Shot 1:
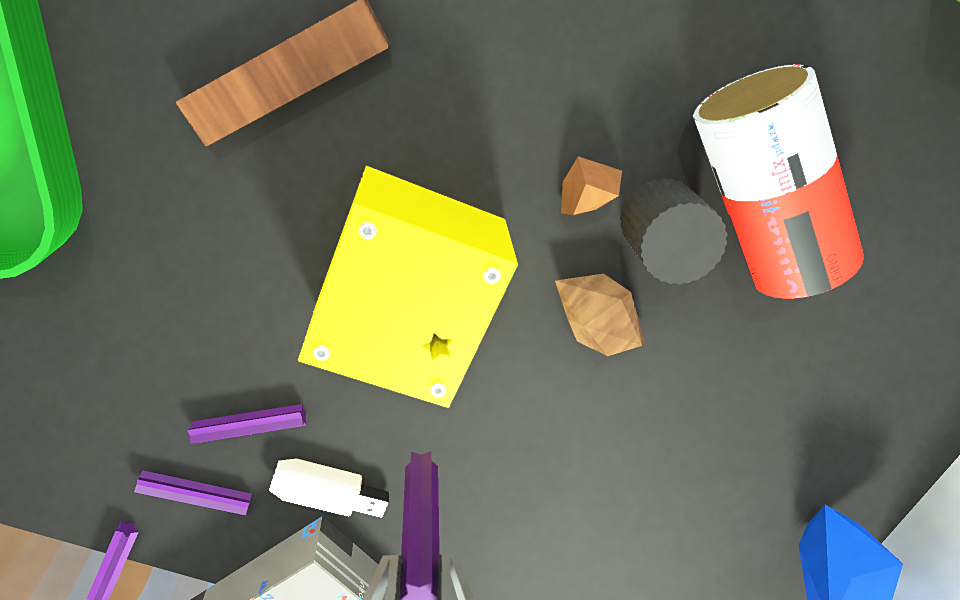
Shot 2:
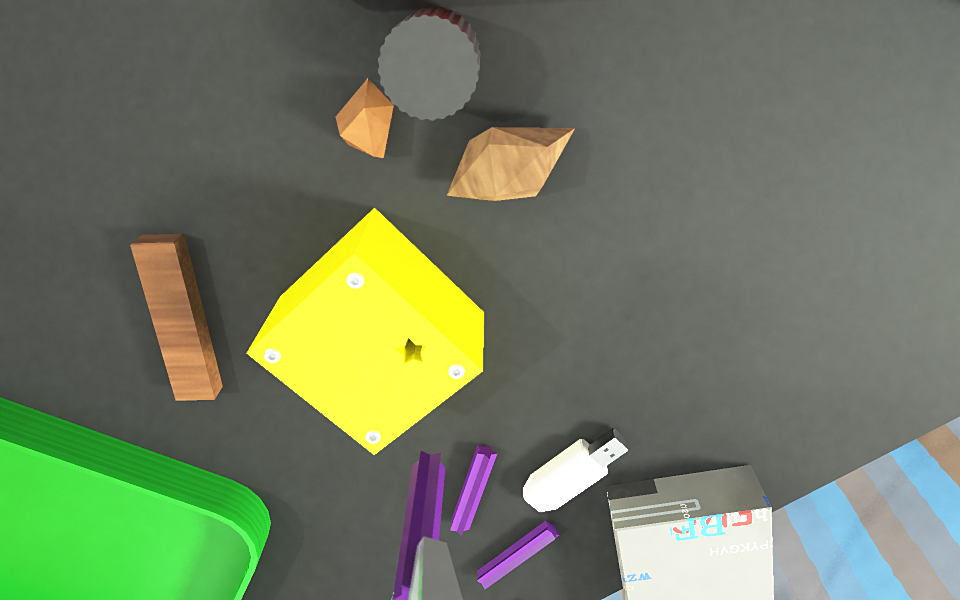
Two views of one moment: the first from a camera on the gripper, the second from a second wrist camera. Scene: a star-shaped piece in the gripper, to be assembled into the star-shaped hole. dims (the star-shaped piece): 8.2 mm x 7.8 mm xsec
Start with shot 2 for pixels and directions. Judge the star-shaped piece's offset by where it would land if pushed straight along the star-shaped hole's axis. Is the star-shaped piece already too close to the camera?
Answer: No
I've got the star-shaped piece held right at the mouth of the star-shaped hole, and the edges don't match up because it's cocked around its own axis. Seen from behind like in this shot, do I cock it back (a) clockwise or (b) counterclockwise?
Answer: a
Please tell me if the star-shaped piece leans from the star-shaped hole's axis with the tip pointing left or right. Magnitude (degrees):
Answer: 0°
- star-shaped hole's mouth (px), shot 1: (438, 346)
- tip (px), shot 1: (421, 462)
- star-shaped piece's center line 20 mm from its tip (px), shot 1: (420, 520)
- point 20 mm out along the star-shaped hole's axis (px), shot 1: (439, 384)
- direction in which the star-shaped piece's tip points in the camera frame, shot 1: [-0.07, -0.45, 0.89]
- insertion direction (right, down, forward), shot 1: [-0.07, -0.45, 0.89]
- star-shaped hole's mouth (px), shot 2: (411, 351)
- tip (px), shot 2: (429, 462)
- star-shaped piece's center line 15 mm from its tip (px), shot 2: (424, 505)
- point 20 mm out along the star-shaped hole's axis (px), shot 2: (403, 391)
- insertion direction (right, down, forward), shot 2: [0.02, -0.46, 0.89]
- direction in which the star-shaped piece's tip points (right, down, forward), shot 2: [0.02, -0.46, 0.89]
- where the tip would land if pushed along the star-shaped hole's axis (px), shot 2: (439, 377)
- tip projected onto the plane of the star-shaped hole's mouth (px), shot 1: (422, 379)
